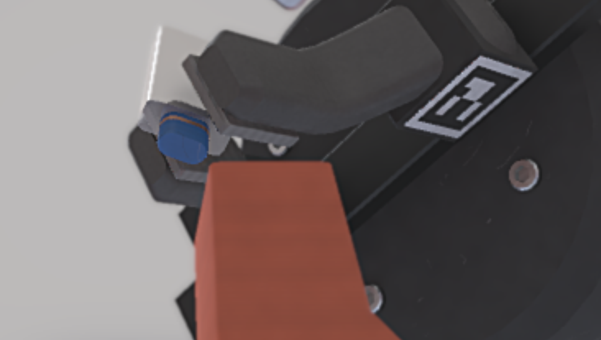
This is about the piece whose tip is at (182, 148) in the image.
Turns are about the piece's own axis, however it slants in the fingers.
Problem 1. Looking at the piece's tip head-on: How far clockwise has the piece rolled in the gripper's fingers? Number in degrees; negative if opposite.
-16
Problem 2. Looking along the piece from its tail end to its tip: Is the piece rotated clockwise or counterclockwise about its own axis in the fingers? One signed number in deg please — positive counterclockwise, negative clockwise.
-16
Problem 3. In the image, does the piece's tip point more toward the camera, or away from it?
toward
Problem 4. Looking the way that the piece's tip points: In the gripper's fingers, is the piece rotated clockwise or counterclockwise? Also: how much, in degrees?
clockwise, 16°
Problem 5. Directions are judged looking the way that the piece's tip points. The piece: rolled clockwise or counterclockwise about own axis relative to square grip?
clockwise
